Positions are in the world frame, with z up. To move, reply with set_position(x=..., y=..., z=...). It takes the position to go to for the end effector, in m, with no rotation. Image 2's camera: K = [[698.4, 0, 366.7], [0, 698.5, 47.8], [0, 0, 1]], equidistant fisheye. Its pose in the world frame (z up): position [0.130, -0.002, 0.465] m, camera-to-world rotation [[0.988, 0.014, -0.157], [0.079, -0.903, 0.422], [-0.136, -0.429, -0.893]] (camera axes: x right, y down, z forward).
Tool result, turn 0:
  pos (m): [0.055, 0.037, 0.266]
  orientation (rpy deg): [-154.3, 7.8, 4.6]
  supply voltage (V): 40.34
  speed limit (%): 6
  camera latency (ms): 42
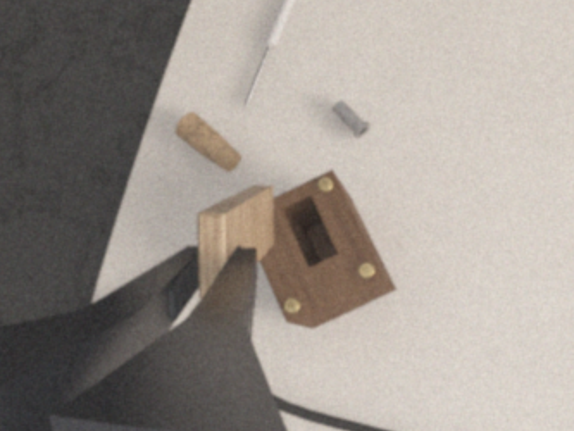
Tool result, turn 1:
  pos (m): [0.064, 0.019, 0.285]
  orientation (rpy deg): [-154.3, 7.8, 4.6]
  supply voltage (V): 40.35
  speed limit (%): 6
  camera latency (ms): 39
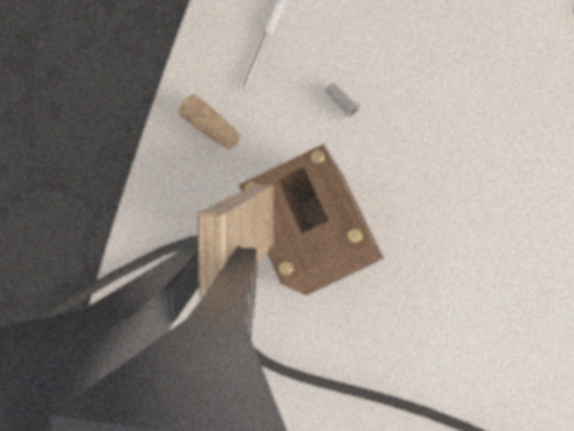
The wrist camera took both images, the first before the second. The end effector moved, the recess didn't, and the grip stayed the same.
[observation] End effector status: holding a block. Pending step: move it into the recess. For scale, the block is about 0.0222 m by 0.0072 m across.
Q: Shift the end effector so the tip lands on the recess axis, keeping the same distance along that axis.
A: set_position(x=0.062, y=0.039, z=0.285)
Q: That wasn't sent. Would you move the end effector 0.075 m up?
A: set_position(x=0.064, y=0.019, z=0.360)
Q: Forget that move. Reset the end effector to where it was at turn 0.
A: set_position(x=0.055, y=0.037, z=0.266)
